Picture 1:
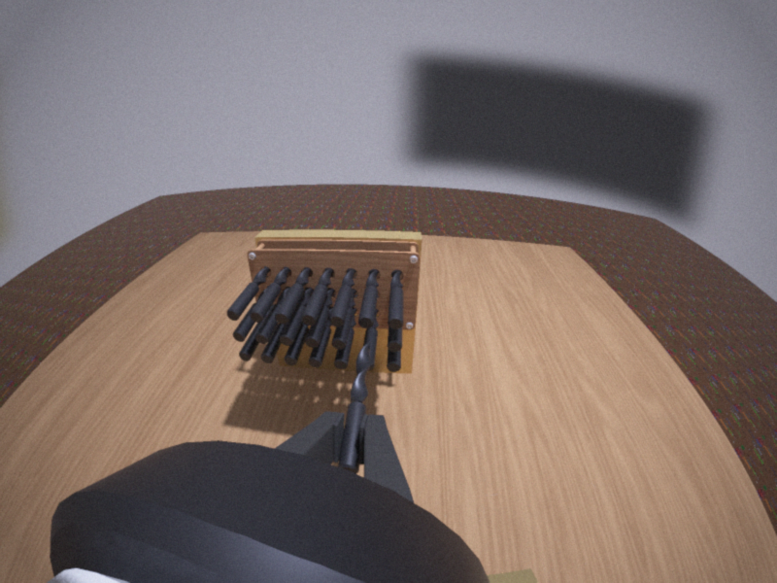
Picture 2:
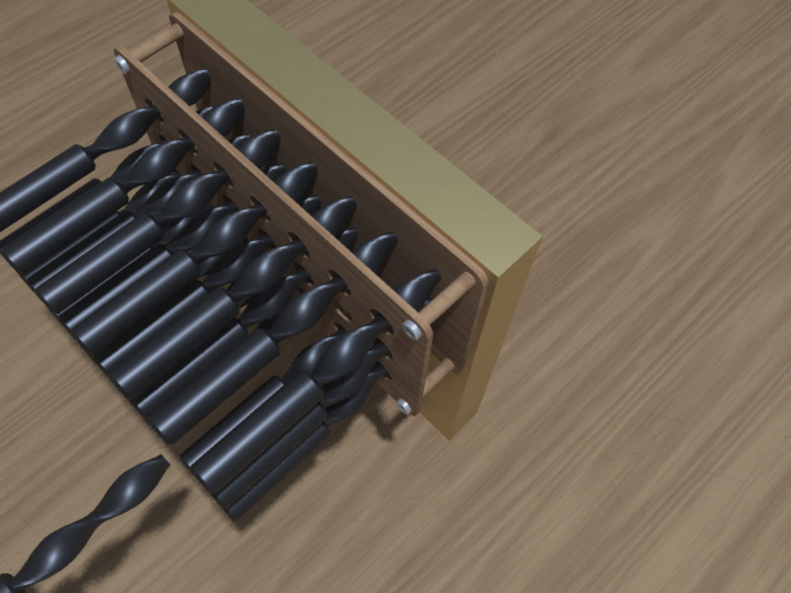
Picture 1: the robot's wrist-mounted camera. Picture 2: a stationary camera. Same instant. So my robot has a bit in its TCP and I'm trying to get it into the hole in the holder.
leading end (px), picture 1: [366, 348]
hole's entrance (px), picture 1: [374, 294]
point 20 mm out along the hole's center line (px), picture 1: [372, 306]
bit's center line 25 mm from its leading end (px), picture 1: [362, 373]
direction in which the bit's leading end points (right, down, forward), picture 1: [0.04, -0.50, 0.87]
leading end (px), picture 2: [165, 459]
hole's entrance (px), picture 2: [341, 309]
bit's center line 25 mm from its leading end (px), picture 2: [97, 516]
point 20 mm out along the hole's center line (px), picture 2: [297, 347]
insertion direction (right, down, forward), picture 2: [0.71, -0.62, 0.34]
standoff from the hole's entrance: 74.5 mm
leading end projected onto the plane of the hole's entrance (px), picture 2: [341, 310]
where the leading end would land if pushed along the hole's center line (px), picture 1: [374, 294]

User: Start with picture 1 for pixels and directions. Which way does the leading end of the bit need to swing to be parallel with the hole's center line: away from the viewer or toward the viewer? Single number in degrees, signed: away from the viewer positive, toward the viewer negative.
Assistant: 0

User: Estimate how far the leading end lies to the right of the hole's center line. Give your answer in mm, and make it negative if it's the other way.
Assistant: 0.1

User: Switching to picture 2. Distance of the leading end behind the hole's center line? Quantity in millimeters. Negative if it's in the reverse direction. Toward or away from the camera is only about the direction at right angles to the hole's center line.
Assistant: 0.0
